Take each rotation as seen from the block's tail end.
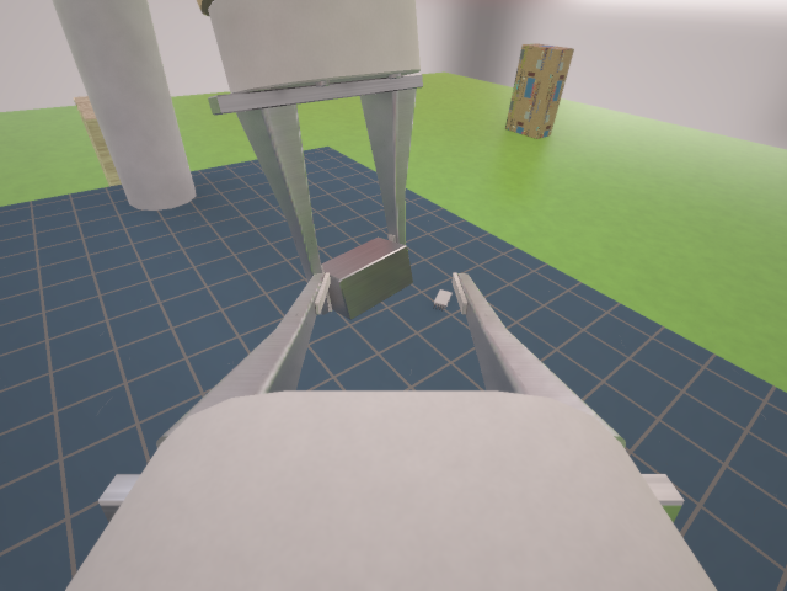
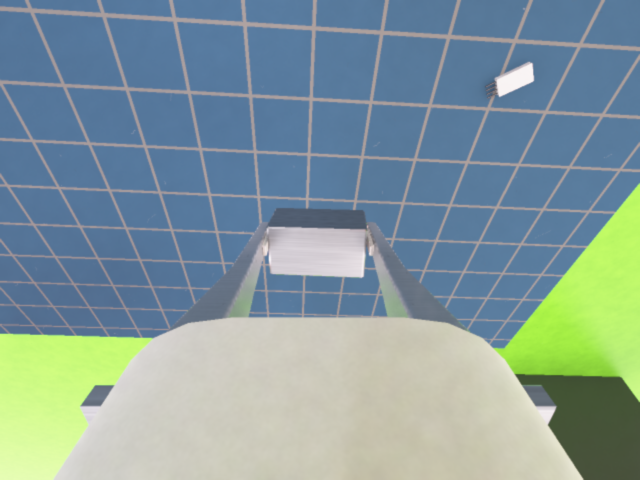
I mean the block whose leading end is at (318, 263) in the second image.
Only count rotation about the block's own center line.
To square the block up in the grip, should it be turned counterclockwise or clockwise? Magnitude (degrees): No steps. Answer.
4° counterclockwise
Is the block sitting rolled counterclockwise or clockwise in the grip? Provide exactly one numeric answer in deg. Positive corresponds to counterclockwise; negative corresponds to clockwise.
-4
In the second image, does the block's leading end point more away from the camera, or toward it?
away
